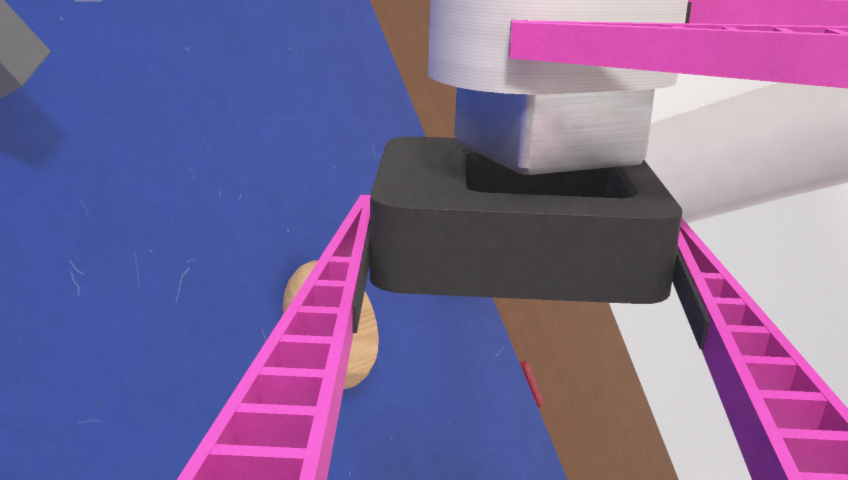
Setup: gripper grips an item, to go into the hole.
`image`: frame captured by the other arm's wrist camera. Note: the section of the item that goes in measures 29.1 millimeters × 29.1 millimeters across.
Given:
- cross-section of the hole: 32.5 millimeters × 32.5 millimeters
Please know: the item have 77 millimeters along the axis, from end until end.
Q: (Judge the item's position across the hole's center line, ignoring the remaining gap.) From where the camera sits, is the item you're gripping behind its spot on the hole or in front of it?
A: In front
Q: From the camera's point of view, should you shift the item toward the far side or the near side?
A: The far side
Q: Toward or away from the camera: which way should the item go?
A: Away from the camera
